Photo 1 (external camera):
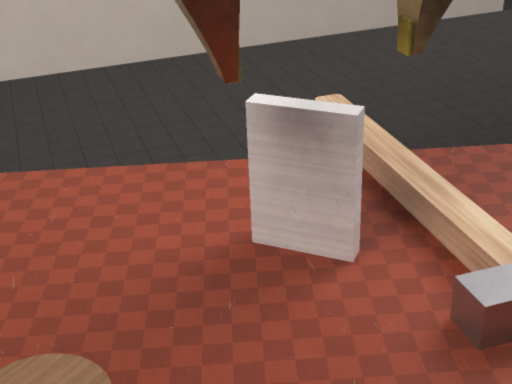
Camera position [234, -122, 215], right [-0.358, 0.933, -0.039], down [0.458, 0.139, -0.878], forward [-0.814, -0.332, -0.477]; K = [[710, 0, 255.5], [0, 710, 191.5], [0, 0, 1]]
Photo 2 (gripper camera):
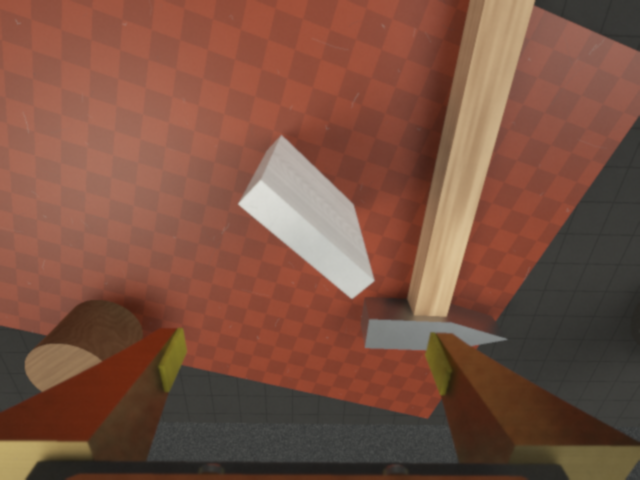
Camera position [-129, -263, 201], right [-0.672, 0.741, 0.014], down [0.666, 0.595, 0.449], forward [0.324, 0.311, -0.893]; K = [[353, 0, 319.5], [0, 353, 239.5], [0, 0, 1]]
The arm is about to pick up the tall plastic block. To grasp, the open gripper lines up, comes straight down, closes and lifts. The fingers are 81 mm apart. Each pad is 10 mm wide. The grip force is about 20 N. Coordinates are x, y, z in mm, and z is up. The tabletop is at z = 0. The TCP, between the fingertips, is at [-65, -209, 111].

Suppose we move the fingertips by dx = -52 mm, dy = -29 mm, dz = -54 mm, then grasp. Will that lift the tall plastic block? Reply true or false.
false
